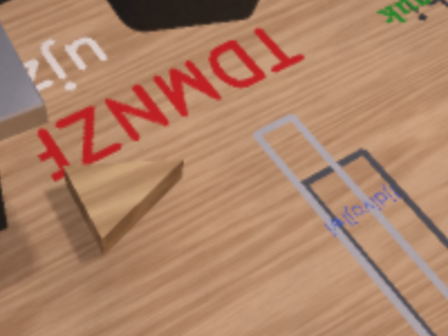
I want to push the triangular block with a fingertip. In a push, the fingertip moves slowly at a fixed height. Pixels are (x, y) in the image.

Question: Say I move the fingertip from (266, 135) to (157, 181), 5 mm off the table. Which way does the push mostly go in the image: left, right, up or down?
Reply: left

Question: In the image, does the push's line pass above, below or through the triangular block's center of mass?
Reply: Through it

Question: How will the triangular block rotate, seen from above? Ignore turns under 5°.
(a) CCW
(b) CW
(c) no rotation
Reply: c
